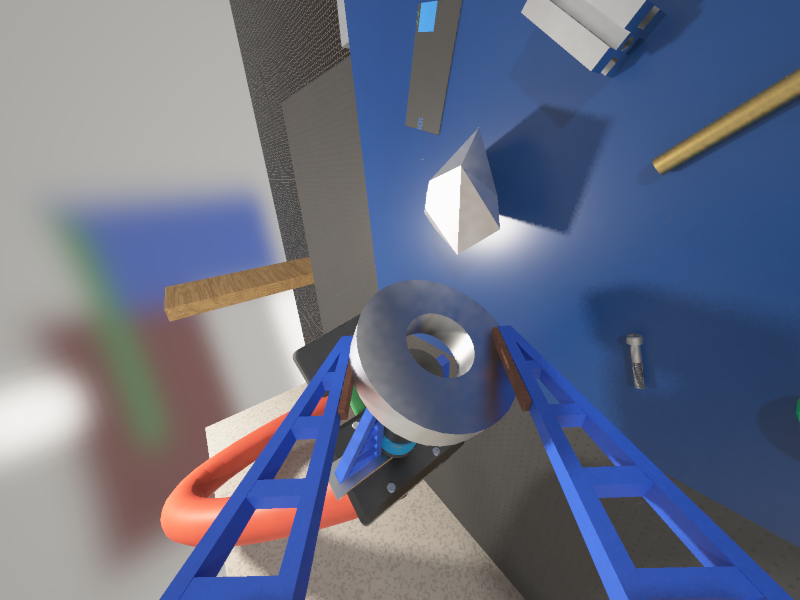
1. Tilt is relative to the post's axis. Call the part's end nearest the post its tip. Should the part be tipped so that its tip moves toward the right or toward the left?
Its tip should move toward the right.

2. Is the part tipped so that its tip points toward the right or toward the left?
Its tip points toward the left.

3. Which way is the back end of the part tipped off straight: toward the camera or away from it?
The back end is tipped away from the camera.

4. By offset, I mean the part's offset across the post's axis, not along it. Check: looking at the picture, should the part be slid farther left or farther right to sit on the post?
Farther left

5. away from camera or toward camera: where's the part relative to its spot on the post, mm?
away from camera, 1.1 mm

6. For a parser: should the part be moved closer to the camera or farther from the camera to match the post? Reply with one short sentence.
It should be moved closer to the camera.

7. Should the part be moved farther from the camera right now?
No
